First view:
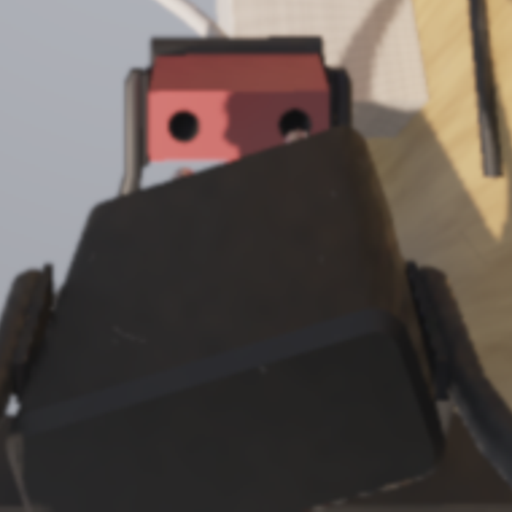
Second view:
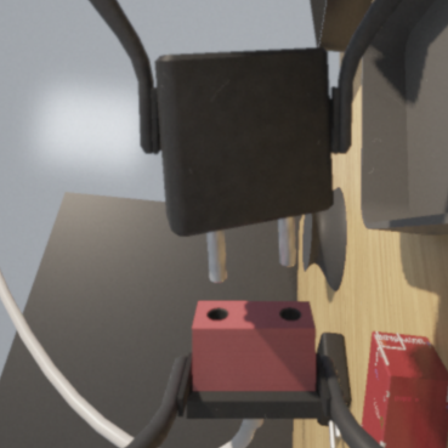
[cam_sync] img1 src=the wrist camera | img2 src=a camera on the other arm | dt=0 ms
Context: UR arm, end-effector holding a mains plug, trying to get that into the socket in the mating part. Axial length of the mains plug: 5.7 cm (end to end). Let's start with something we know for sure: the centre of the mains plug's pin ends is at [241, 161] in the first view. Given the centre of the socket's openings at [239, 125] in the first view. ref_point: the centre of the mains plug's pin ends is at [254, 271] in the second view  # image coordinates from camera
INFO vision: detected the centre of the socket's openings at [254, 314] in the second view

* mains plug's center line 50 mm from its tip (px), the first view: [225, 403]
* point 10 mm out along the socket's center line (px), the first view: [240, 154]
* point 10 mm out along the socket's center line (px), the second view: [254, 277]
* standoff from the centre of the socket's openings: 11.8 mm
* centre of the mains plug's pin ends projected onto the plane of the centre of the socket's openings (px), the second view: [254, 314]
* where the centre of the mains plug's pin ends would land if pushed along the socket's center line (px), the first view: [239, 127]

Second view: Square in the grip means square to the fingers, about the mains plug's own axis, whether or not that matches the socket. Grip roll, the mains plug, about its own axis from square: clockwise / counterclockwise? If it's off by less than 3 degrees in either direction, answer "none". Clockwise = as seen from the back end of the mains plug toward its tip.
counterclockwise

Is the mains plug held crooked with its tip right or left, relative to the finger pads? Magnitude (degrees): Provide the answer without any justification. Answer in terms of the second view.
right, 3.2 degrees

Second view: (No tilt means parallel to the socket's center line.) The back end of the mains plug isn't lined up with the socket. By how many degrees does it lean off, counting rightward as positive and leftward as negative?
-3.2°

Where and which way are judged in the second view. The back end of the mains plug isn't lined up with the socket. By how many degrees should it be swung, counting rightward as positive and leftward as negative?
+3.2°

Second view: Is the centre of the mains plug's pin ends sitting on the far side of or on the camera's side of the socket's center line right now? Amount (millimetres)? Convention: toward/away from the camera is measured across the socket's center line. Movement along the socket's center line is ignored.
camera's side, 0.3 mm

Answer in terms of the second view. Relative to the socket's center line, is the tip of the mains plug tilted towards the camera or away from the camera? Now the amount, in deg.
away, 0.3 degrees

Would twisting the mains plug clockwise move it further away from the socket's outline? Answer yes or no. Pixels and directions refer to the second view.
No

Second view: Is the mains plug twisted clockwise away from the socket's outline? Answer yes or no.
No
